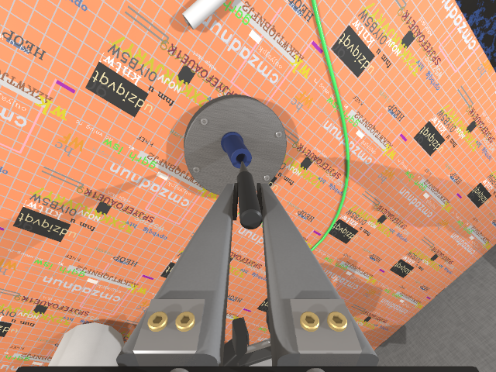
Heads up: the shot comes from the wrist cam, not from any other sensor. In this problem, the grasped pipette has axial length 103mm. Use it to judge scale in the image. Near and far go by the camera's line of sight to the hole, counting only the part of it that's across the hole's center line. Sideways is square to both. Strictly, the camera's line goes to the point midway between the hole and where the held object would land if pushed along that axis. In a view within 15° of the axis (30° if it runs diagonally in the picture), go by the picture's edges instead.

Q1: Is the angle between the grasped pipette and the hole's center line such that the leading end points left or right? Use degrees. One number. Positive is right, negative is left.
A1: 5.7
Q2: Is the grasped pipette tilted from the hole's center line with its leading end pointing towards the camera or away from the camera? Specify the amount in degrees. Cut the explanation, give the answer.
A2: 10.2° away
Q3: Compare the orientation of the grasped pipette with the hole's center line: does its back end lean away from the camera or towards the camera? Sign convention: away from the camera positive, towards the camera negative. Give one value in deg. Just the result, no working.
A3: -10.2
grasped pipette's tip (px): [242, 162]
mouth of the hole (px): [241, 158]
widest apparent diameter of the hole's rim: 11 px
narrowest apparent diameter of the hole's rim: 10 px
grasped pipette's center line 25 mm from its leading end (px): [243, 171]
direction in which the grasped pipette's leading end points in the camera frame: [-0.06, -0.36, 0.93]
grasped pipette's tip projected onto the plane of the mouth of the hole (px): [241, 160]
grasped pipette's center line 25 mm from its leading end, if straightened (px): [249, 174]
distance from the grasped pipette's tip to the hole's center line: 2 mm
